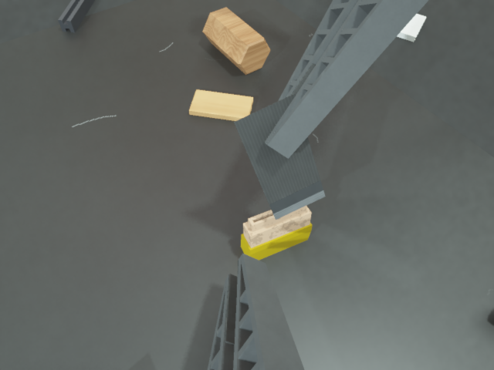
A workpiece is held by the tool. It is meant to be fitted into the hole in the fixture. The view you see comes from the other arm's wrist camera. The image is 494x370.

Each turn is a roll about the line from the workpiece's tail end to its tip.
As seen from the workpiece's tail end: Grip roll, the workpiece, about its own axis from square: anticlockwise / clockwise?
Clockwise

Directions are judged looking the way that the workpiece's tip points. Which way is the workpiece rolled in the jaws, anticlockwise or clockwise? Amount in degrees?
Clockwise, 4 deg

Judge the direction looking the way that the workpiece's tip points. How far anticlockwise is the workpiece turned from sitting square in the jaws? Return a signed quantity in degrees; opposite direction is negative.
-4

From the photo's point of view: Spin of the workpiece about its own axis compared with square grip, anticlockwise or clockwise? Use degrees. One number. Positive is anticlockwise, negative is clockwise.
-4
